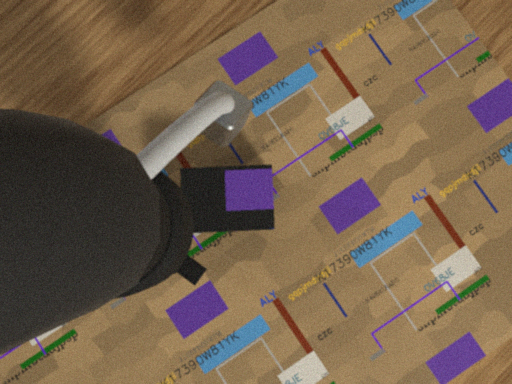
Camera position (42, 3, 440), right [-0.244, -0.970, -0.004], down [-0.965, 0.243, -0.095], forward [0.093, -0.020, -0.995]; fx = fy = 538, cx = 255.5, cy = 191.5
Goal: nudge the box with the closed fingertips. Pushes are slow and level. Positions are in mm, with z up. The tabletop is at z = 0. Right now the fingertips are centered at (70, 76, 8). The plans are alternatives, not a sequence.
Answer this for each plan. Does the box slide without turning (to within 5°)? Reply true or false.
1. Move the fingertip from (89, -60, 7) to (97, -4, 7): false
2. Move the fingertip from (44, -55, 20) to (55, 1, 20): false
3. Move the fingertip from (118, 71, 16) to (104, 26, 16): false
